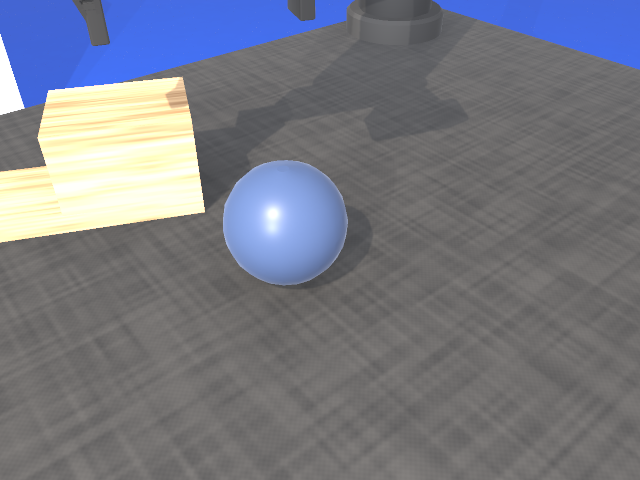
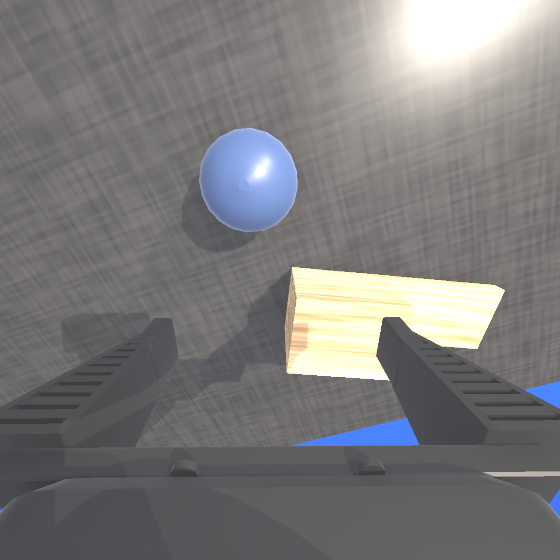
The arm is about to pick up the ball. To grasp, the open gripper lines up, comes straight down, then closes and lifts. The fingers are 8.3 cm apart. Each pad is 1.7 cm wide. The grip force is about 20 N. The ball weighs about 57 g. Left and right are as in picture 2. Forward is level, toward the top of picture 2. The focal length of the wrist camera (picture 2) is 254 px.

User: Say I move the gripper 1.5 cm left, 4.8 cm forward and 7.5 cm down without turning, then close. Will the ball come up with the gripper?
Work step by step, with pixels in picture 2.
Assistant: Open fingertips: (185, 199) and (320, 200)
Their height above the table: 2.6 cm
Way in: clear.
The fingers overlap it by 3.0 cm from their tips.
Width at the pads: 5.6 cm
Once gripped, the pads press on it head-on.
Weight: about 57 g
Center of mass: (249, 183), 0.9 cm horizontally from the middle of where it's gripped
The pads can hold that.
Answer: Yes.
